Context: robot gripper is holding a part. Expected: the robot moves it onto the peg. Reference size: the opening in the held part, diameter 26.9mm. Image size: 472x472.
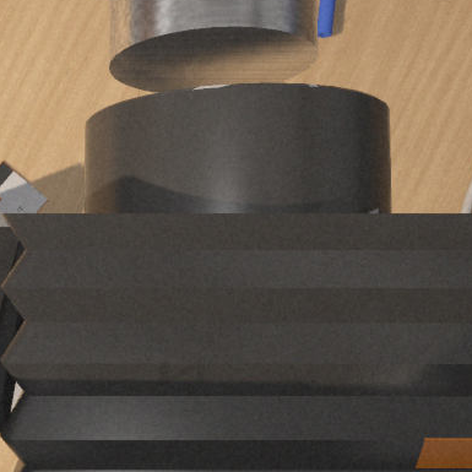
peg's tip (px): (209, 67)
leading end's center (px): (227, 124)
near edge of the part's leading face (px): (229, 83)
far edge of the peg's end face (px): (210, 94)
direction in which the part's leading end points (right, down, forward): [0.00, -1.00, 0.04]
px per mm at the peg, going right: 8.3
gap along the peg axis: 7 mm
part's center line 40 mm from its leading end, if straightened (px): (229, 451)
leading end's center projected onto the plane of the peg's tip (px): (226, 68)

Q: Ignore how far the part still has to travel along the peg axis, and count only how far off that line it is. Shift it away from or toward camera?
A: Toward

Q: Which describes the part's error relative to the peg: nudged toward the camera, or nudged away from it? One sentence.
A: It's nudged away from the camera.
